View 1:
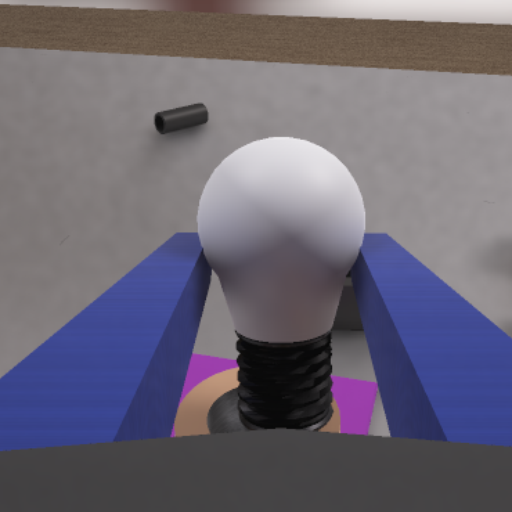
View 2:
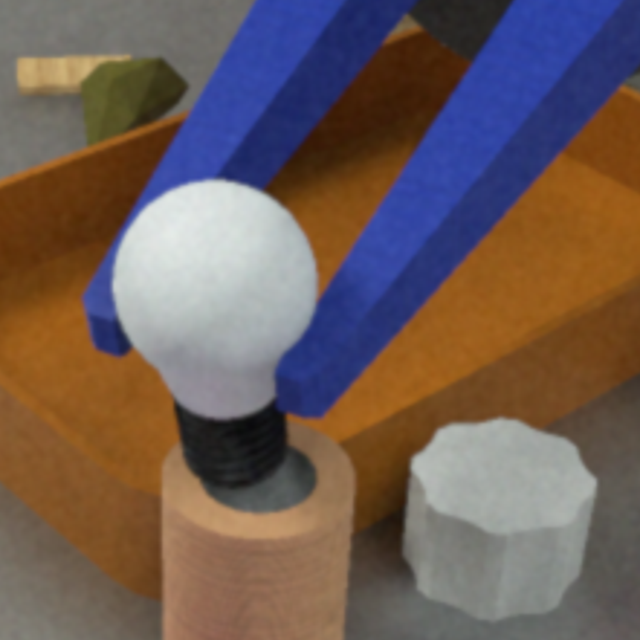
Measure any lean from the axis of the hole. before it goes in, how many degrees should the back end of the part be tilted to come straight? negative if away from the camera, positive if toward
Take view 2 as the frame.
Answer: -12°
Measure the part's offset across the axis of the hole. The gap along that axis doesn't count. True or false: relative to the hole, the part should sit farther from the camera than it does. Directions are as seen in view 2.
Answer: False
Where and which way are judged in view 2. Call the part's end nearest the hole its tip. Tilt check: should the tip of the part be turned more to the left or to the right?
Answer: left
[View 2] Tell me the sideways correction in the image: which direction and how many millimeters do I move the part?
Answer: Right, 3.6 mm
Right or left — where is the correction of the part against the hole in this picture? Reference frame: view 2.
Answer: Right
